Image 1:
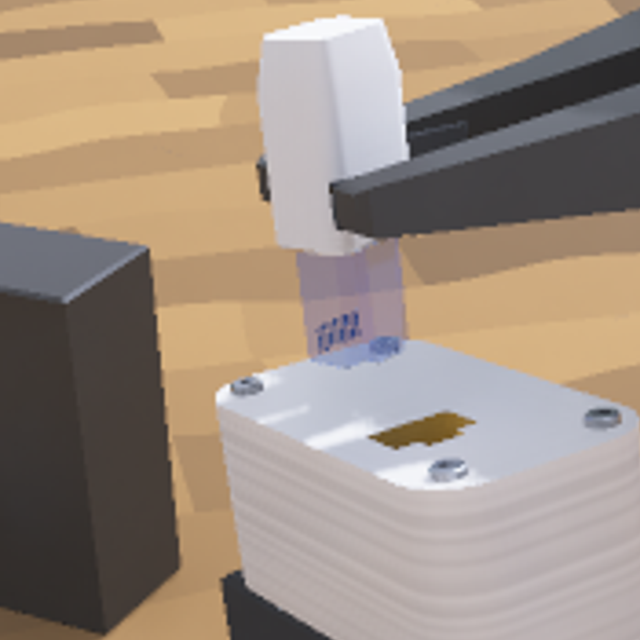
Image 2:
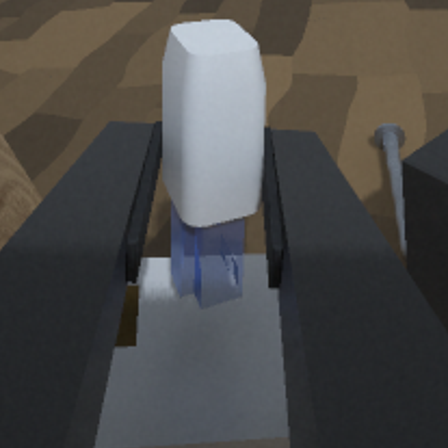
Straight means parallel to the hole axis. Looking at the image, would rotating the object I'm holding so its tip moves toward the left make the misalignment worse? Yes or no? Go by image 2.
No
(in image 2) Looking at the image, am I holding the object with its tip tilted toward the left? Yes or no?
No
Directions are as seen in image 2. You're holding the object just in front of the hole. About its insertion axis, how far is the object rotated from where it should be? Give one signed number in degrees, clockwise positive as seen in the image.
-16°
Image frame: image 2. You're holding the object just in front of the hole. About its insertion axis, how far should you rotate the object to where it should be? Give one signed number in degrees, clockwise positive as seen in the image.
+16°
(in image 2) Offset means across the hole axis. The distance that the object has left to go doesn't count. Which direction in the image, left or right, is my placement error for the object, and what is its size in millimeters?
Right, 14.4 mm
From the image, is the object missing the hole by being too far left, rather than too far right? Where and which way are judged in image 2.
No
